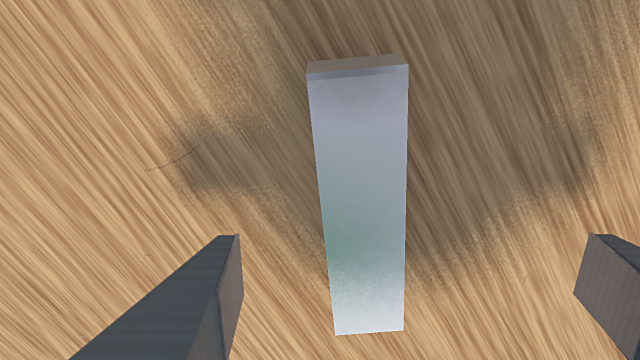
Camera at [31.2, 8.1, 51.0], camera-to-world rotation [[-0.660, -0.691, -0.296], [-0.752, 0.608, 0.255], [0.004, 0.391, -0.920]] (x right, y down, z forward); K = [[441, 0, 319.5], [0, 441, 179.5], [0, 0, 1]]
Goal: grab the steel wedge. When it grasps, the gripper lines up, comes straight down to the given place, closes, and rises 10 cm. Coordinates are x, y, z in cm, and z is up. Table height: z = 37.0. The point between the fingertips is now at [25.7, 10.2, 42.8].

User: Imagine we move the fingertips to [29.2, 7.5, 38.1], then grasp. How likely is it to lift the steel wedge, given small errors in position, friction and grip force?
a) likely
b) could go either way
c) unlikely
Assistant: b

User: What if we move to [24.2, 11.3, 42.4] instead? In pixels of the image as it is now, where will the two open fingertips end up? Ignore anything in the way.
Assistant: [256, 320] and [561, 319]

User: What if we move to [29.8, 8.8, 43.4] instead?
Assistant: [122, 87] and [556, 86]
